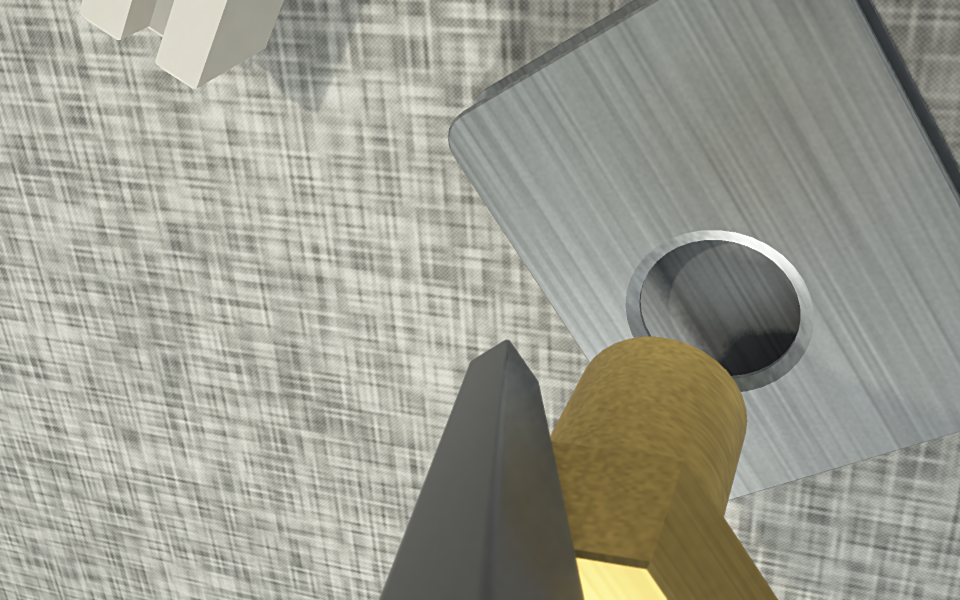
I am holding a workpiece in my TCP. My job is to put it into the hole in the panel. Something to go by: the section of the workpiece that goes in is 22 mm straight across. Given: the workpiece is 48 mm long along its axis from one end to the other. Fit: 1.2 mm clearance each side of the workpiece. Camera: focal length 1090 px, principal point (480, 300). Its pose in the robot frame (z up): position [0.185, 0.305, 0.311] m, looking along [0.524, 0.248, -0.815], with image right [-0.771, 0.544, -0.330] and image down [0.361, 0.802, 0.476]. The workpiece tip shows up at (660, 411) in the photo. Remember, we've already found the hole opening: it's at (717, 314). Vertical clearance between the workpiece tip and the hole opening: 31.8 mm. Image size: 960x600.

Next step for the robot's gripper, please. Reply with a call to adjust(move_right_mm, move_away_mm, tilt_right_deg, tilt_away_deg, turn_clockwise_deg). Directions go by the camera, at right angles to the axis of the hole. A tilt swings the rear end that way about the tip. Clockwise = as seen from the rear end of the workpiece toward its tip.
adjust(3.2, 2.5, 1, 1, 0)
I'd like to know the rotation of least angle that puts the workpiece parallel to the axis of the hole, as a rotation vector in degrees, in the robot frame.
[-2, 0, 0]
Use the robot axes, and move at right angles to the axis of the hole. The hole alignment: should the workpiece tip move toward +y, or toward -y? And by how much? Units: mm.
+y, 4 mm
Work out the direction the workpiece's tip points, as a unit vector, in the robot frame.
[0.00, 0.03, -1.00]
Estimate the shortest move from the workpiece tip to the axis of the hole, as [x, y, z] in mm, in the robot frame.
[-0.6, 4.0, 0.0]
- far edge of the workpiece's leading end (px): (639, 475)
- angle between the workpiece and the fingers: 23°
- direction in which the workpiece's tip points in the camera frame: [0.35, -0.45, 0.82]
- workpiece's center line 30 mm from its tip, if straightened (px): (604, 569)
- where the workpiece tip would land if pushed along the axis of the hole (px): (700, 294)
